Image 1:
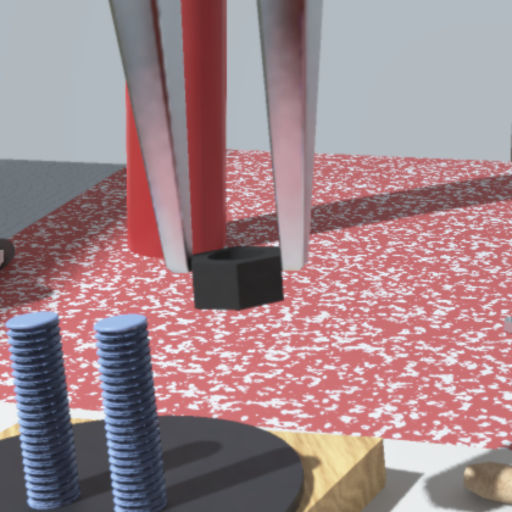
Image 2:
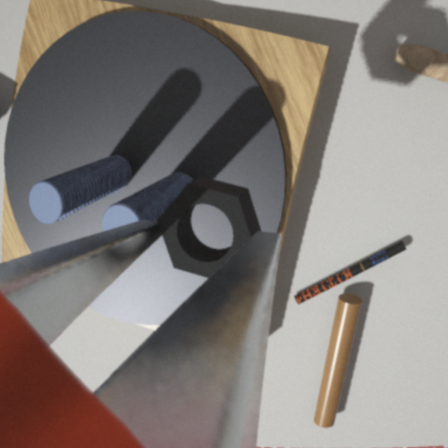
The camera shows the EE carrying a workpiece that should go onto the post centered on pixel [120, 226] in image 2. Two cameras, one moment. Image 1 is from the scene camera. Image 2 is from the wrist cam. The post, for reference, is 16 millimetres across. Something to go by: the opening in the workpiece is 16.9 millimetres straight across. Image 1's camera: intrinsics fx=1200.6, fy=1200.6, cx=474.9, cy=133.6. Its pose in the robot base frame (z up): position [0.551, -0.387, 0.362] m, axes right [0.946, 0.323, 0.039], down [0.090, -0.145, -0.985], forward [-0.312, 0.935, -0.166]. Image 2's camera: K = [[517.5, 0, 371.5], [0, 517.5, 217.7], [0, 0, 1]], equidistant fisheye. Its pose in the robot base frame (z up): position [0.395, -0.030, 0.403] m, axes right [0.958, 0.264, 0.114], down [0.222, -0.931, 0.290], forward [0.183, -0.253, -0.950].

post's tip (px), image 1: [120, 321]
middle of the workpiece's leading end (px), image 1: [239, 299]
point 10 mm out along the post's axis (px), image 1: [116, 288]
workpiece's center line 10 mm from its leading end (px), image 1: [237, 266]
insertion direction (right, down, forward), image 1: [0.07, 0.99, 0.13]
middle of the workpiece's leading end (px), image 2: [217, 222]
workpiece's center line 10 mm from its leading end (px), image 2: [207, 230]
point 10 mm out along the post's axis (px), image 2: [107, 235]
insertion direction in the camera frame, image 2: [0.00, -0.26, 0.96]
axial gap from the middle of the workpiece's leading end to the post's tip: 3.9 mm
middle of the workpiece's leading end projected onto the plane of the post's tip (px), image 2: [220, 218]
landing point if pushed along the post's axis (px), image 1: [241, 312]
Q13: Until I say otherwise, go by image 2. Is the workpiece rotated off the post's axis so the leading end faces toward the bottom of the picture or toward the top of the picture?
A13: down
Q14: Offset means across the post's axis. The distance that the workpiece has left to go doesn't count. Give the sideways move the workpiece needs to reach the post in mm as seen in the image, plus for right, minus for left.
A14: -35.9 mm
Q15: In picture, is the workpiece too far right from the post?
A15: Yes
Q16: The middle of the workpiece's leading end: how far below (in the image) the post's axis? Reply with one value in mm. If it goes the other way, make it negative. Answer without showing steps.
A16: -2.7
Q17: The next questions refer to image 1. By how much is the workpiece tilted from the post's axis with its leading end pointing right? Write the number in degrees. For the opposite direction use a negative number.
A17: -1
